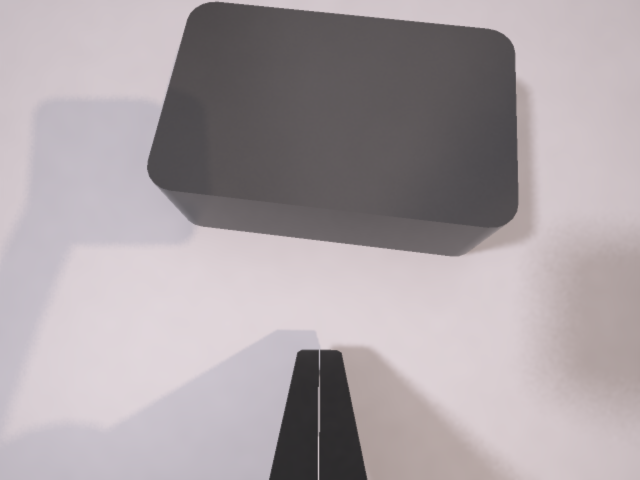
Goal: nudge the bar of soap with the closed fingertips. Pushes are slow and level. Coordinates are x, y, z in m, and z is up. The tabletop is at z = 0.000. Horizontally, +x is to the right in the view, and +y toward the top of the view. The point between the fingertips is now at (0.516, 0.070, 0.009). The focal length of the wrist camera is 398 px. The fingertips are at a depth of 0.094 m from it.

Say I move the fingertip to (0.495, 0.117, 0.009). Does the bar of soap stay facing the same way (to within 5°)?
No.

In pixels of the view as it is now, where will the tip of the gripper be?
(241, 176)
